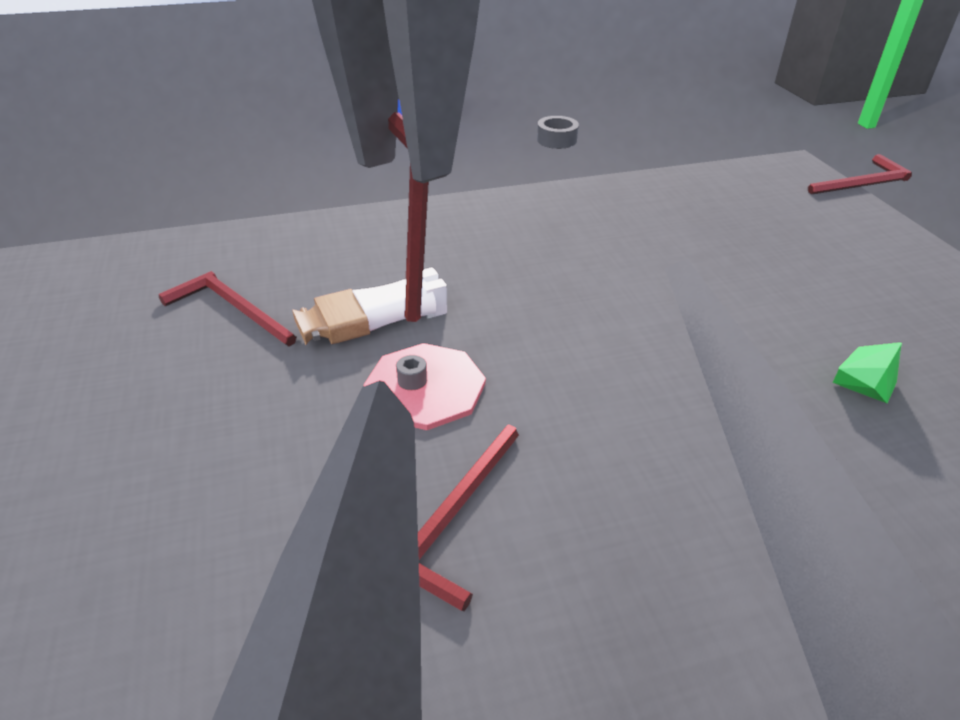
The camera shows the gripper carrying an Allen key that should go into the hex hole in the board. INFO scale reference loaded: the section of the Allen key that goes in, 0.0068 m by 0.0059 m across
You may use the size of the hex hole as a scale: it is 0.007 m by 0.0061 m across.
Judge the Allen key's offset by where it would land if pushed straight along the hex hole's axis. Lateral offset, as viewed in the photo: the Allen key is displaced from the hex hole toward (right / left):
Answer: Right
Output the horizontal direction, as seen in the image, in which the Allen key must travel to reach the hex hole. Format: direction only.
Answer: left
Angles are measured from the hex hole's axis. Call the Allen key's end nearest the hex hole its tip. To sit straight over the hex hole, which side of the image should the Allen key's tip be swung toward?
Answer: Right
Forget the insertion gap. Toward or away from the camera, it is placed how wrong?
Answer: Too far away from the camera
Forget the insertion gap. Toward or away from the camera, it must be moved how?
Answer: Toward the camera
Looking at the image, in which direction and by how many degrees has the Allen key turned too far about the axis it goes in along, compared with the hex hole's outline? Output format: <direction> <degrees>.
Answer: clockwise 22.6
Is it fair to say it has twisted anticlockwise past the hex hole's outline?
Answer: No
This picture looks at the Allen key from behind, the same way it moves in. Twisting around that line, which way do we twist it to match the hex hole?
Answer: Counterclockwise.
